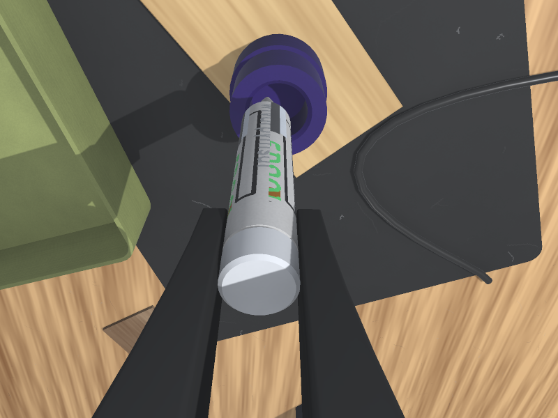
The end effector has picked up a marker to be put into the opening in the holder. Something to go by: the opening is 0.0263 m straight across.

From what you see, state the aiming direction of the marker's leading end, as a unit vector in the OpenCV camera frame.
[-0.01, -0.55, 0.83]
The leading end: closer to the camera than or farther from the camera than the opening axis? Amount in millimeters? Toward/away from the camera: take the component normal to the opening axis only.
7 mm closer
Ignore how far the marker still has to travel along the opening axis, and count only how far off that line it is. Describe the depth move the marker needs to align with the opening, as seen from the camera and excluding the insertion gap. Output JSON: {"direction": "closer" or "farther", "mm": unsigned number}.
{"direction": "farther", "mm": 7}
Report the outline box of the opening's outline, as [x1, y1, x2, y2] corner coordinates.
[249, 84, 307, 140]
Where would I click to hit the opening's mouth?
(278, 113)
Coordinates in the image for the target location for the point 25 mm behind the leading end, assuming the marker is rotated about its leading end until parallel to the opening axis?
(266, 121)
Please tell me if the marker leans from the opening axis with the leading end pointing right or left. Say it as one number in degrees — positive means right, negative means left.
0
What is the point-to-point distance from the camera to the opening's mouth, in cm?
21.7 cm
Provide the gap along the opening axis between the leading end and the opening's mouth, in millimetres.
1
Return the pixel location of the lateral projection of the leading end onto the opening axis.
(278, 114)
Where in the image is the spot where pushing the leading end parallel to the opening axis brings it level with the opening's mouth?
(267, 97)
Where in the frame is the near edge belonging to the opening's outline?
(279, 84)
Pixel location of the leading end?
(267, 98)
